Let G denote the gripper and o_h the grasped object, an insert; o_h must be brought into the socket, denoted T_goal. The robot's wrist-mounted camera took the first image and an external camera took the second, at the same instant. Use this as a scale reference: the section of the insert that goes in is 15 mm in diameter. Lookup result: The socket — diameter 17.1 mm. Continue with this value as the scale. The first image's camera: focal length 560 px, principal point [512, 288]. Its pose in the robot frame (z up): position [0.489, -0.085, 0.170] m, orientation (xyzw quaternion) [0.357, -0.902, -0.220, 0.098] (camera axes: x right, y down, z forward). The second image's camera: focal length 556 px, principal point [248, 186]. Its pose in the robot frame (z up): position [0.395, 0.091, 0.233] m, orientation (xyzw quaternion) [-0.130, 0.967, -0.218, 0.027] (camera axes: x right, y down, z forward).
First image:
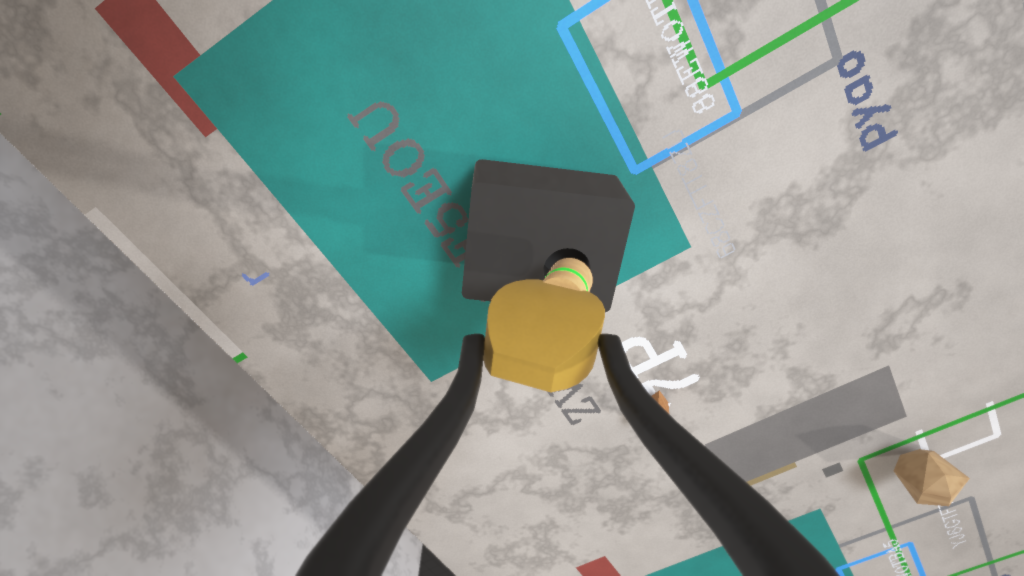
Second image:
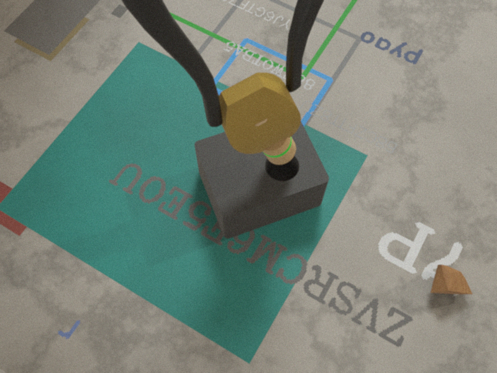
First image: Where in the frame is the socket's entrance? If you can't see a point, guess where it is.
[566, 269]

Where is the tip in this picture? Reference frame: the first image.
[571, 277]

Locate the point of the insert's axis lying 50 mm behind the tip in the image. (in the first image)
[533, 350]

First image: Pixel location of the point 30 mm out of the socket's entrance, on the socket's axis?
[577, 311]

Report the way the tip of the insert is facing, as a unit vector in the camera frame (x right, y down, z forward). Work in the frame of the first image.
[0.29, -0.40, 0.87]

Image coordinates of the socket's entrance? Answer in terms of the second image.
[282, 165]

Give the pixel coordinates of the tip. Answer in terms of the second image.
[281, 150]

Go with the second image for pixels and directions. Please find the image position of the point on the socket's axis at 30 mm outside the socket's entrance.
[286, 134]

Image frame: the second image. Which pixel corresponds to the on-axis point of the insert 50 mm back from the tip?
[250, 102]

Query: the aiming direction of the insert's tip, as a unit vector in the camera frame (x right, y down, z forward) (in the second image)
[0.29, 0.32, 0.90]

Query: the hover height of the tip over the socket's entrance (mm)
11.4 mm

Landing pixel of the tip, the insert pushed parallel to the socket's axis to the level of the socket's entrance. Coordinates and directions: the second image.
[279, 161]

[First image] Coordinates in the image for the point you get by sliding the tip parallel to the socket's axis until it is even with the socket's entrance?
[567, 263]

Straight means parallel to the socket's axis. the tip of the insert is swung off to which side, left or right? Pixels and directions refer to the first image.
right

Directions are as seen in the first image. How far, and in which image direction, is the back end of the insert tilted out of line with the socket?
16° to the left

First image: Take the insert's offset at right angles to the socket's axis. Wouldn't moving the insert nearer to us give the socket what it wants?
No

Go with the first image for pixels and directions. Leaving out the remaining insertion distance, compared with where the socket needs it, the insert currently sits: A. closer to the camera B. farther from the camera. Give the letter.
A

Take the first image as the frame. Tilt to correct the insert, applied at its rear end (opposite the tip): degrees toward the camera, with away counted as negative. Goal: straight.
-8°

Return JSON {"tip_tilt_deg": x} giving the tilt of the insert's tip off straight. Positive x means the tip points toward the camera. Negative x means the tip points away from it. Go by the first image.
{"tip_tilt_deg": -8}

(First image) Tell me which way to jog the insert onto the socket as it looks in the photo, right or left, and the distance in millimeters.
Left, 0.7 millimeters

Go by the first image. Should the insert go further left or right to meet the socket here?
left

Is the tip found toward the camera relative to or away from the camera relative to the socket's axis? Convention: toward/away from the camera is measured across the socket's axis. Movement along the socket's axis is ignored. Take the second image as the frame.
Away

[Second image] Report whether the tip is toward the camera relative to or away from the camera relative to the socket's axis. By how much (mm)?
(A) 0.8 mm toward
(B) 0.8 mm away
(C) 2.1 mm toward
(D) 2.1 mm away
D
